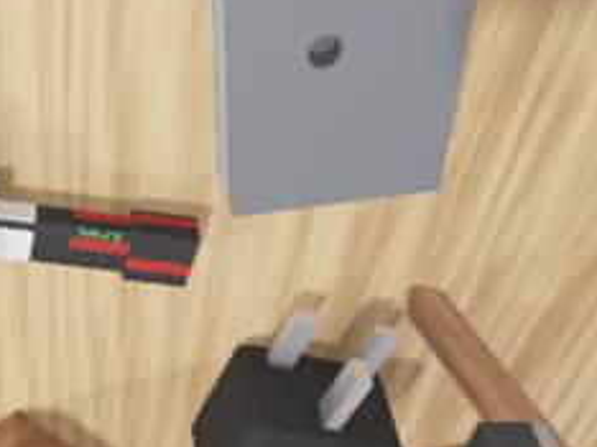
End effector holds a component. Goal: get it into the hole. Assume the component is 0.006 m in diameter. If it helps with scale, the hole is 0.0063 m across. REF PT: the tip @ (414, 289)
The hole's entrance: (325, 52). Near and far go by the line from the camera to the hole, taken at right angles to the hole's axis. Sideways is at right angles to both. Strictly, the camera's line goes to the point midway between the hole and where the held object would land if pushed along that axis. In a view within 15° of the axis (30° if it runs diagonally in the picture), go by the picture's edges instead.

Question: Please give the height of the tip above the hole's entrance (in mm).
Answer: 63
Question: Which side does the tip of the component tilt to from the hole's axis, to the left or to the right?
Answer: Left
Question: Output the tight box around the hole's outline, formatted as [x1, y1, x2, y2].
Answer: [308, 36, 343, 68]
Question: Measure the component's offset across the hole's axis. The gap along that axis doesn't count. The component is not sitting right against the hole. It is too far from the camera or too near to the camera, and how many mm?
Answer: Too far from the camera, by 4 mm.
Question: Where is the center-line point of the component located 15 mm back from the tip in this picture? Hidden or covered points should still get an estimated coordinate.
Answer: (469, 361)
